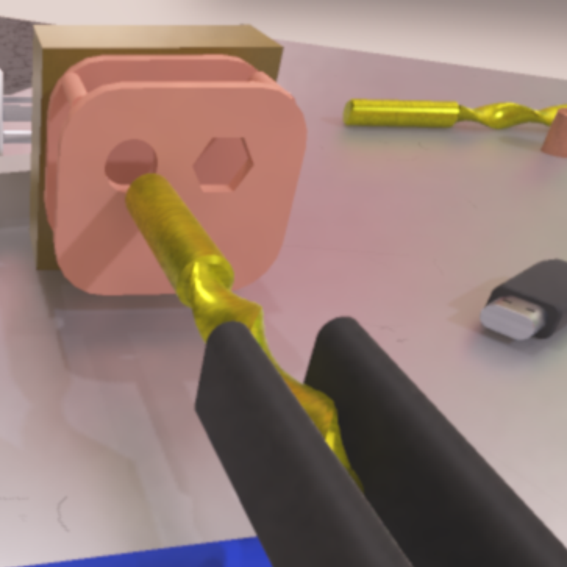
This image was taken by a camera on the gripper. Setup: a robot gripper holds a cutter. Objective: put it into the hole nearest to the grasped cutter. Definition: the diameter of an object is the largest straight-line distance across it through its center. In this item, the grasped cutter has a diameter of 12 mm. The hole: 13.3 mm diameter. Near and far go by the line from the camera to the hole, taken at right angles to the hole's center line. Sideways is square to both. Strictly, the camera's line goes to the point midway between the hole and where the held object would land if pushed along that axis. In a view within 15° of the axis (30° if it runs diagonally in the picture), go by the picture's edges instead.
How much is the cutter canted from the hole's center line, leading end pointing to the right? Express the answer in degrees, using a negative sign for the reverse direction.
-2

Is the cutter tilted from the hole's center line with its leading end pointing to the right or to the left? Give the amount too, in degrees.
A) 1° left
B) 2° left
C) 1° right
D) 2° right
B

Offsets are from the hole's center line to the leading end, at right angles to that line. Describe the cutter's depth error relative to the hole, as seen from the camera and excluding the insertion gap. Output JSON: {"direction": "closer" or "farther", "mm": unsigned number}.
{"direction": "farther", "mm": 8.0}

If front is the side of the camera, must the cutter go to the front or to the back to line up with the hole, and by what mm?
To the front, 8.0 mm.

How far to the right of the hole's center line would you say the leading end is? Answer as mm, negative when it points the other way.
0.2

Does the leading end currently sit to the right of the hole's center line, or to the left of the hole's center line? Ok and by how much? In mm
right, 0.2 mm

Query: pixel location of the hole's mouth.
(131, 166)

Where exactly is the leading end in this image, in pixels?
(147, 195)

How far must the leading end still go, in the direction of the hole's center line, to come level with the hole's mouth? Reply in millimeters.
2.2 mm

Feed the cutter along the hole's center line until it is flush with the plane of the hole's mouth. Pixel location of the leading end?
(145, 192)

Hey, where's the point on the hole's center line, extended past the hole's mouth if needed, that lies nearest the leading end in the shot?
(132, 169)

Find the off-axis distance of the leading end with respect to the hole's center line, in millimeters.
8.0 mm
